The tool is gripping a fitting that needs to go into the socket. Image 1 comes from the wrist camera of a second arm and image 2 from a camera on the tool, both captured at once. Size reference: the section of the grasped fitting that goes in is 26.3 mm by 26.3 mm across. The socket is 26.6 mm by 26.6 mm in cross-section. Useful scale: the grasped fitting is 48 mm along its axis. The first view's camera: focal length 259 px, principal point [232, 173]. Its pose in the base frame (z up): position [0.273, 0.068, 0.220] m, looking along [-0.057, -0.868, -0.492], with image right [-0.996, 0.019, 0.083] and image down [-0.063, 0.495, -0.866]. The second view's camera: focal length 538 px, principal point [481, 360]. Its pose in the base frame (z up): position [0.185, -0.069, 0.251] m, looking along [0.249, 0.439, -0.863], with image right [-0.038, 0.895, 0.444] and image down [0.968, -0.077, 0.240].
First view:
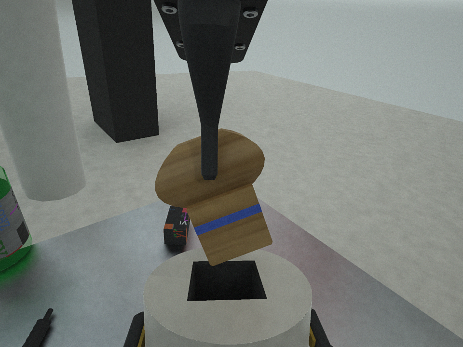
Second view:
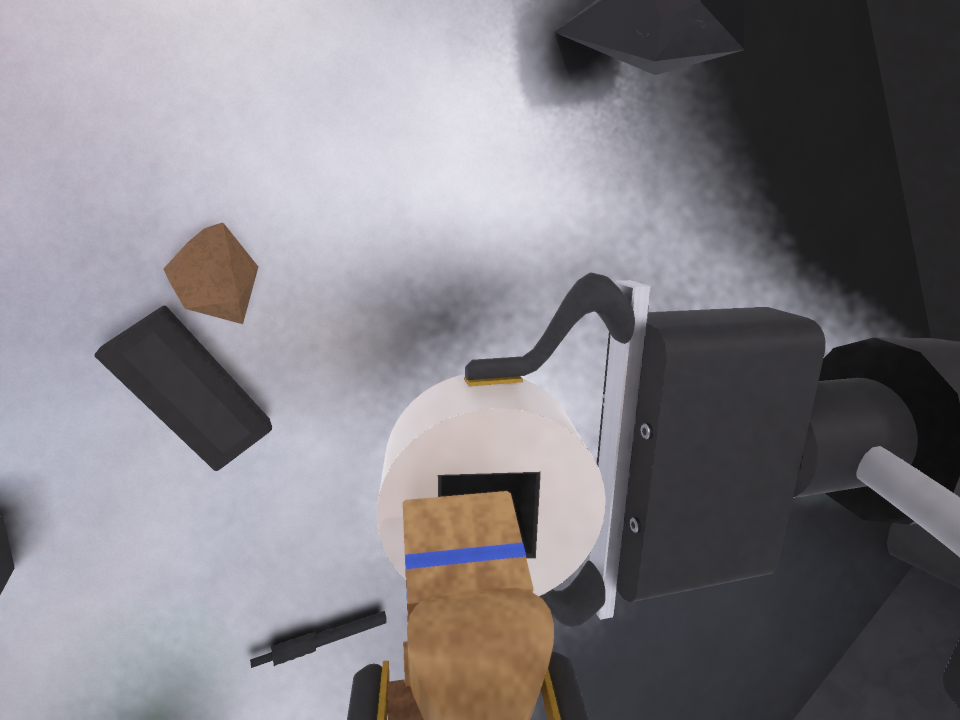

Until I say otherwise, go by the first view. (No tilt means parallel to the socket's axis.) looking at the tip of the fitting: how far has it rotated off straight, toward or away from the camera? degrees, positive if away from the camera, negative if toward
+6°

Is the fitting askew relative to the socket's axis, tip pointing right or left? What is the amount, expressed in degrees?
21 degrees right

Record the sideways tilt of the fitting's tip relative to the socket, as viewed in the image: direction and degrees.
Right, 21°
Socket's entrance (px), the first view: [225, 277]
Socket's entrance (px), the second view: [488, 518]
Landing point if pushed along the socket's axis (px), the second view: [452, 500]
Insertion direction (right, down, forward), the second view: [-0.10, -0.30, 0.95]
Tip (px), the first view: [238, 240]
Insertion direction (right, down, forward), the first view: [-0.02, 0.99, 0.16]
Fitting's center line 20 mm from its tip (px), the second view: [465, 600]

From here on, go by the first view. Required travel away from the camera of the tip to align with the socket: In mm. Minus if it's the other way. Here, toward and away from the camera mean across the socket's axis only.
-10.6
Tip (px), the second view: [455, 525]
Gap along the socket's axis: 11.8 mm
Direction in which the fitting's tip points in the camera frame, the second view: [-0.15, -0.62, 0.77]
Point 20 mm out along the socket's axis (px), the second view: [497, 564]
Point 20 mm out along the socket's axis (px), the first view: [226, 231]
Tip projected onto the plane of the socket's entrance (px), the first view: [238, 265]
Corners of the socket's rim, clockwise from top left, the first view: [195, 262], [252, 261], [263, 297], [190, 299]
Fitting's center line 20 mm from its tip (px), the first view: [223, 200]
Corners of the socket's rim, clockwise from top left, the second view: [441, 478], [537, 474], [532, 555], [441, 559]
